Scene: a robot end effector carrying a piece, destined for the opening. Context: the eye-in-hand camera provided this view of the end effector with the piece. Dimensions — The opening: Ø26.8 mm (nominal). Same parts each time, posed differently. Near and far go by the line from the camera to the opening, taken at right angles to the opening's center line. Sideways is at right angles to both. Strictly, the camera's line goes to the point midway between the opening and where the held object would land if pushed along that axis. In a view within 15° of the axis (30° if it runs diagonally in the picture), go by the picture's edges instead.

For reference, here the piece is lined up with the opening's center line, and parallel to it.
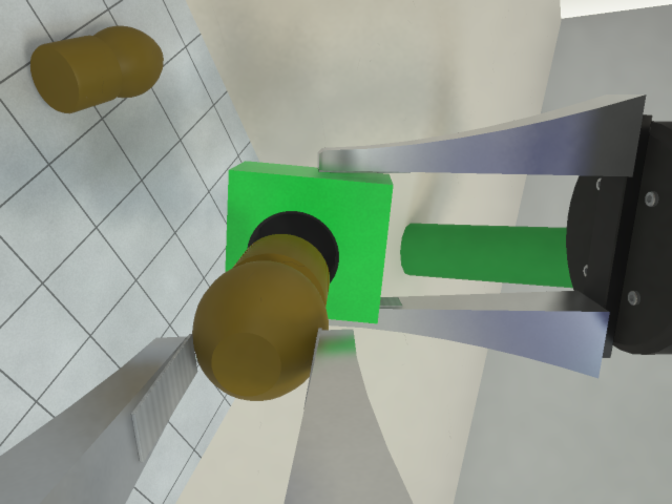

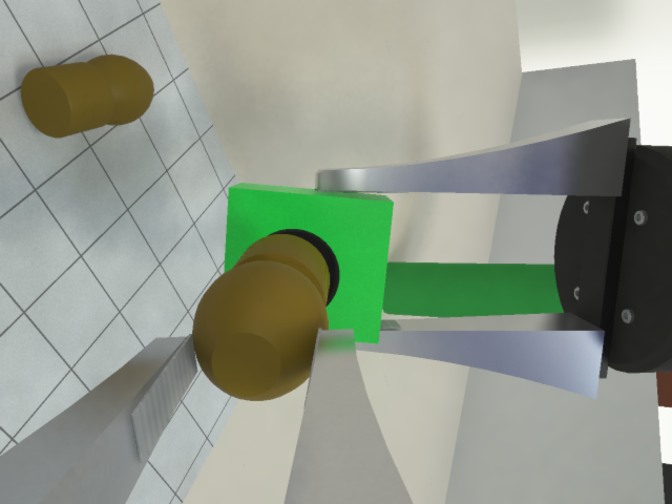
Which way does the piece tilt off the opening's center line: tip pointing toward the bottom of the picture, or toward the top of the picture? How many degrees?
5 degrees up
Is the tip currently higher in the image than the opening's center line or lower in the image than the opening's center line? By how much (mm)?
3.3 mm higher
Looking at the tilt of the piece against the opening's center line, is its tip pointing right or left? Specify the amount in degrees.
3 degrees right
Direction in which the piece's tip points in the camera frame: [0.04, -0.26, 0.96]

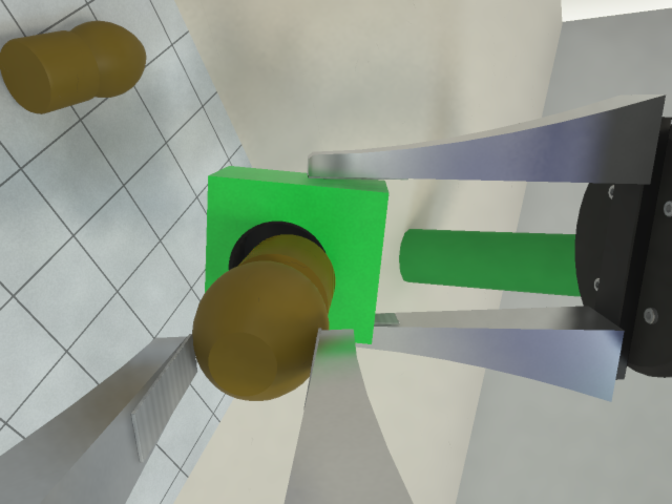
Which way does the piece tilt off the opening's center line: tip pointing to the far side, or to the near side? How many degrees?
1 degree to the near side
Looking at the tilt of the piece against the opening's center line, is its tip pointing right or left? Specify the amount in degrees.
2 degrees right
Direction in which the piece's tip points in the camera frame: [0.09, -0.26, 0.96]

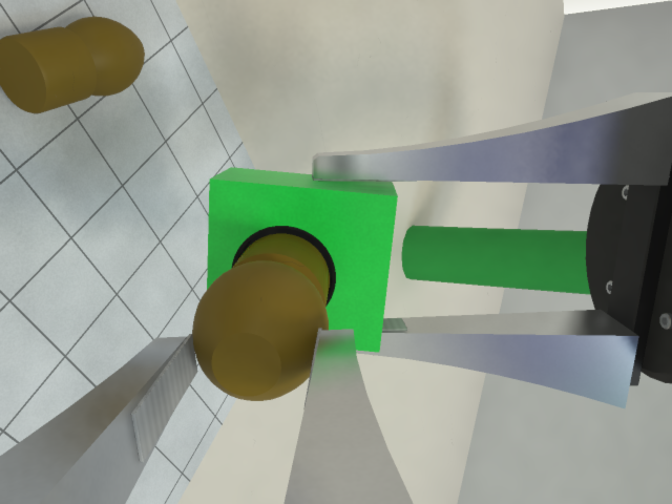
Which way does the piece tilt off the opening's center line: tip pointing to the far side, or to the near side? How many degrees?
0 degrees
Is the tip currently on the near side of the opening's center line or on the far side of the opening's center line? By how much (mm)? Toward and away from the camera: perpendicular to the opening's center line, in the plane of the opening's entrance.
0.1 mm to the far side
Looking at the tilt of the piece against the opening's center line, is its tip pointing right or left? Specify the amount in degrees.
0 degrees
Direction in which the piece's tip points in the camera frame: [0.04, -0.27, 0.96]

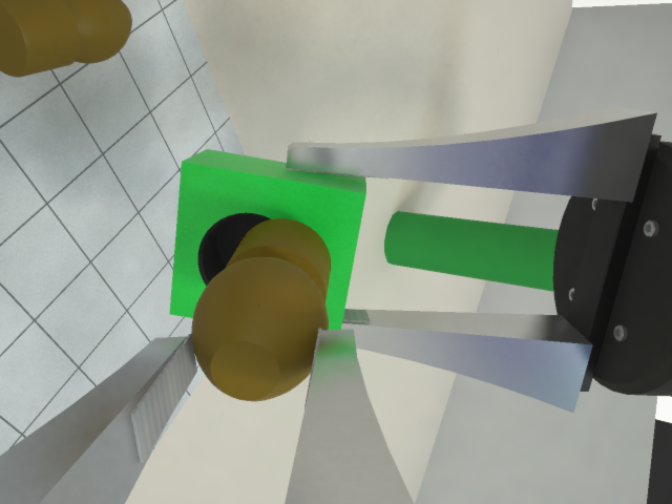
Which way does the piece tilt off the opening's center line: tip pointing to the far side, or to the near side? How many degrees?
4 degrees to the near side
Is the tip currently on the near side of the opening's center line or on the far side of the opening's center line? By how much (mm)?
6.4 mm to the near side
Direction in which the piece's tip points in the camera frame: [0.05, -0.37, 0.93]
